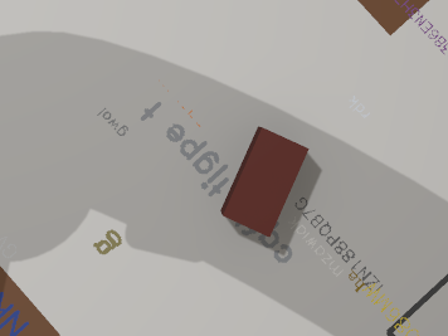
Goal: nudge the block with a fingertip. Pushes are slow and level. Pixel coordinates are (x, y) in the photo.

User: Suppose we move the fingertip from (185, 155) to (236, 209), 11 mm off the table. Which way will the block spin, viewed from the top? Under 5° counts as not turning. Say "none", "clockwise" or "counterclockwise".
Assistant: counterclockwise
